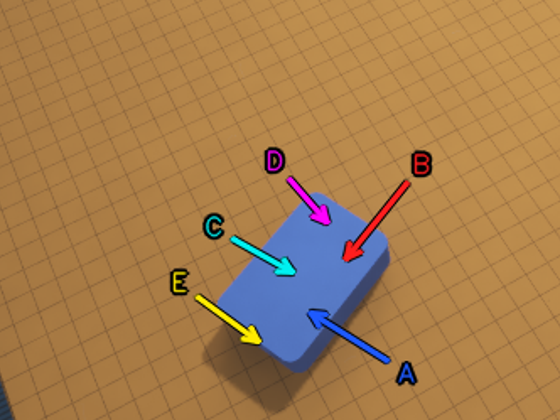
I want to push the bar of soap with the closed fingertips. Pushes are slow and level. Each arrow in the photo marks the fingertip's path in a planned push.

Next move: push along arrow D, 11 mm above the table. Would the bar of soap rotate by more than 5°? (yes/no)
yes
